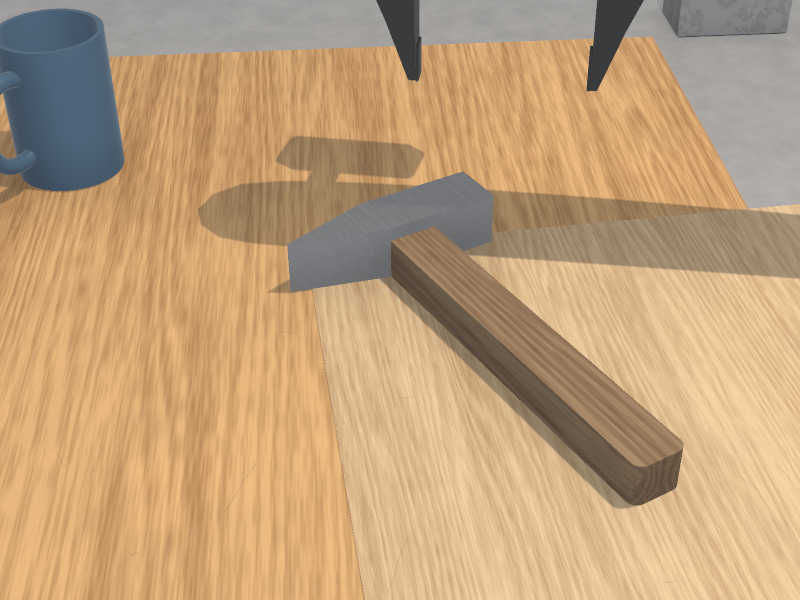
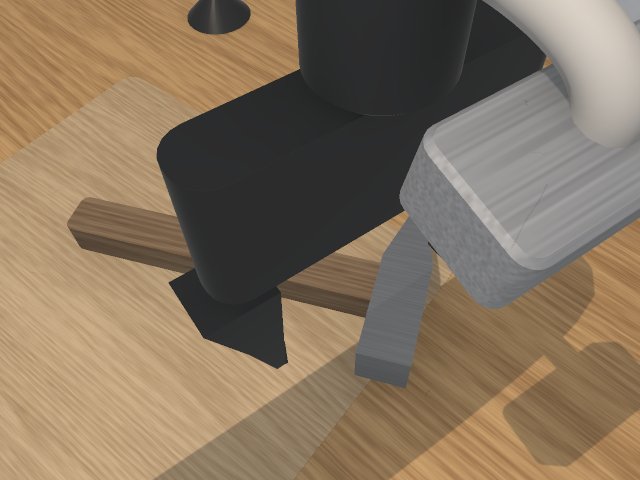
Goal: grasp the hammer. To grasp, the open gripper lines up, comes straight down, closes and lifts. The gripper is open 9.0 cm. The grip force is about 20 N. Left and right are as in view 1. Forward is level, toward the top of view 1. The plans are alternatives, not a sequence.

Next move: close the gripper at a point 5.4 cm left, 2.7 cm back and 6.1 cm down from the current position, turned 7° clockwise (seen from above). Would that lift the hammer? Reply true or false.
false

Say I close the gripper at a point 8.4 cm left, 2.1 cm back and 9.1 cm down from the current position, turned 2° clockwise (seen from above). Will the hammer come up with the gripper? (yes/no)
no
